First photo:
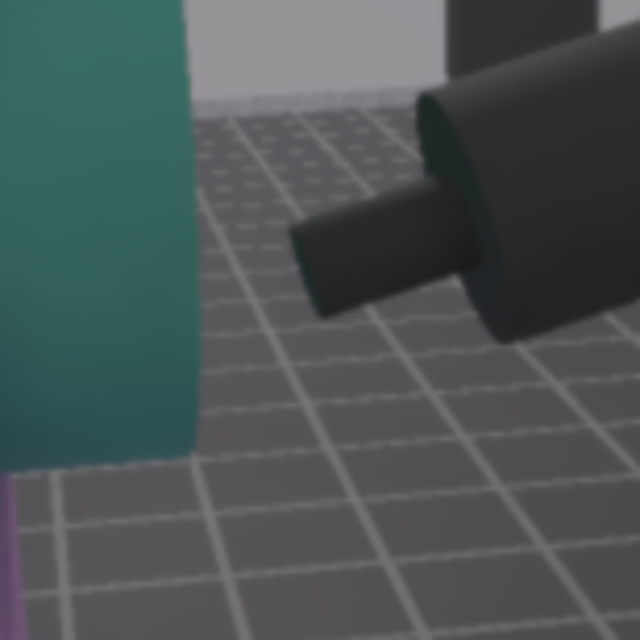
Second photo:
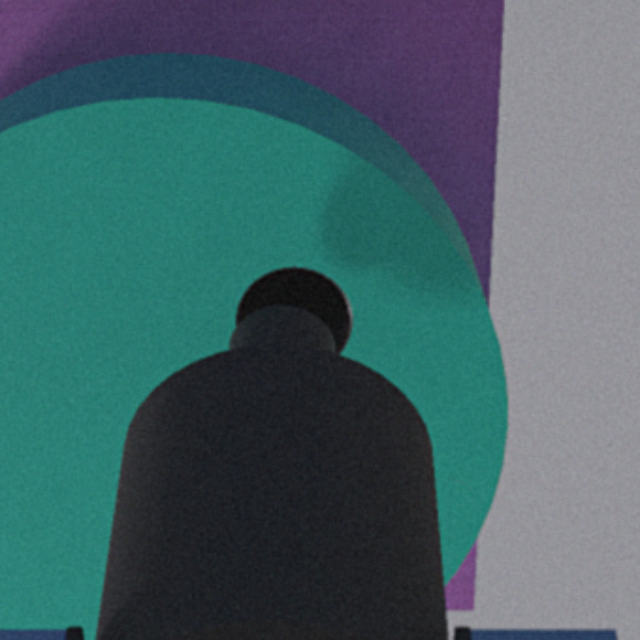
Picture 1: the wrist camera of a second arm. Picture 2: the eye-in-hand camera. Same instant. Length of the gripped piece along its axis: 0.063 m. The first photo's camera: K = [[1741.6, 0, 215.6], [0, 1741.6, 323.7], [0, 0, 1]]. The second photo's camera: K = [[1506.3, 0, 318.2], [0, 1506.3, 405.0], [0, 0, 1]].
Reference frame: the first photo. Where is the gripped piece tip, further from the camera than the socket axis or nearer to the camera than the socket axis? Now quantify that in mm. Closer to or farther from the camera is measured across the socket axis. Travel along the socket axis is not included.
further, 2 mm
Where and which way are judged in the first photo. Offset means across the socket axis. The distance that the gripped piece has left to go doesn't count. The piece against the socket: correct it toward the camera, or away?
toward the camera
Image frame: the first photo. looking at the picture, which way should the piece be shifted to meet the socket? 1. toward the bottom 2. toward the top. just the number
2
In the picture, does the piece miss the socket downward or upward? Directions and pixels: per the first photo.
It misses downward in the picture.
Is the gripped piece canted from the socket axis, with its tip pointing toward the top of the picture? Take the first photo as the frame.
no
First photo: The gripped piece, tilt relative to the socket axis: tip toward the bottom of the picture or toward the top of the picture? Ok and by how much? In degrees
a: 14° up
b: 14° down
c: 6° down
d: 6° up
b
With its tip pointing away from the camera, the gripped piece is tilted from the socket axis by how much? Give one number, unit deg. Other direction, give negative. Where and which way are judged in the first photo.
2
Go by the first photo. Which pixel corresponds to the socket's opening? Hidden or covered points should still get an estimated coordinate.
[178, 258]
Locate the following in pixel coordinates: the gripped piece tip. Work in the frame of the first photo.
[304, 272]
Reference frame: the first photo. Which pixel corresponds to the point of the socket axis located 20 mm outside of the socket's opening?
[378, 243]
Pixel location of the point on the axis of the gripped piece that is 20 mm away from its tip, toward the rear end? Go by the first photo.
[491, 209]
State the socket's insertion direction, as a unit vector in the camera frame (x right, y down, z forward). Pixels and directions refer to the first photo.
[-0.99, 0.08, -0.10]
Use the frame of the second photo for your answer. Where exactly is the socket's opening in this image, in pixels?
[294, 321]
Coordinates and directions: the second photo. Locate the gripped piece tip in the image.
[282, 346]
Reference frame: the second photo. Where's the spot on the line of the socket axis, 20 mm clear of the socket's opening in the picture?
[296, 405]
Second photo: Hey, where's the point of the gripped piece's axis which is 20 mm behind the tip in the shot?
[277, 490]
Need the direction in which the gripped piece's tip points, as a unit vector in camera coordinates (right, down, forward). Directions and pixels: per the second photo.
[0.00, -0.65, 0.76]
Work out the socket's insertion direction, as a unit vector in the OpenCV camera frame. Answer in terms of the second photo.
[-0.02, -0.44, 0.90]
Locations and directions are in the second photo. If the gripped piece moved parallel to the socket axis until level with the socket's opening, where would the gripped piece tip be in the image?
[281, 297]
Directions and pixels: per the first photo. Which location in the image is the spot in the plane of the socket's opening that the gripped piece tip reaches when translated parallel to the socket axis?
[179, 281]
